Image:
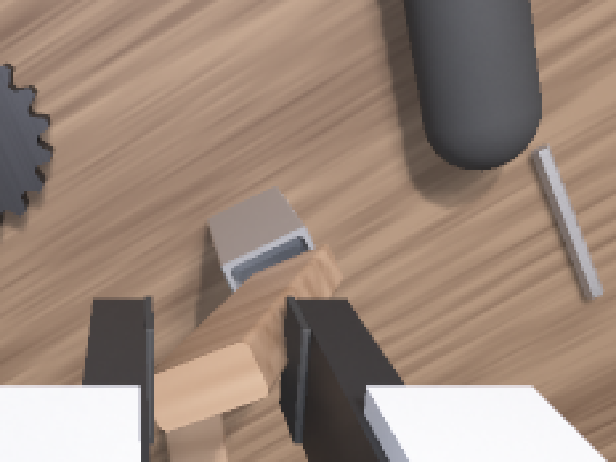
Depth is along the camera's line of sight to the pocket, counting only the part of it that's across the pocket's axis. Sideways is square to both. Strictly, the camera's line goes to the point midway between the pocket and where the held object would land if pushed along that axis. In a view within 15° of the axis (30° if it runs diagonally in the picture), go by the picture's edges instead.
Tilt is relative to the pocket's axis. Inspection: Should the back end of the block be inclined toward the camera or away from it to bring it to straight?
The back end should be inclined 13° away from the camera.
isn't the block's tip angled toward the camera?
no
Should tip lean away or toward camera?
toward
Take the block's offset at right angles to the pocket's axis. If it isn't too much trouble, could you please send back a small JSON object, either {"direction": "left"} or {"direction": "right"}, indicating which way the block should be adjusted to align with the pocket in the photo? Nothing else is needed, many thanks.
{"direction": "left"}
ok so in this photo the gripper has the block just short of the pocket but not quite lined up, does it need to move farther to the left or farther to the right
farther to the left
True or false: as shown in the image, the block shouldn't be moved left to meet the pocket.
False
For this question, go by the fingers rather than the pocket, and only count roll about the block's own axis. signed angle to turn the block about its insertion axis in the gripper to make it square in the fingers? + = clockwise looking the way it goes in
+28°
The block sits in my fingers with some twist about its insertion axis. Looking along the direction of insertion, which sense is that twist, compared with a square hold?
Counterclockwise
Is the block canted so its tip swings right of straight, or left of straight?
Right
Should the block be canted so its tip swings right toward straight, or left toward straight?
Left
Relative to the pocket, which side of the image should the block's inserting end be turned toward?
Left
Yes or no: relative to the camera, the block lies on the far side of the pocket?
No
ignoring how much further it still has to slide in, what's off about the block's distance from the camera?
it's too close
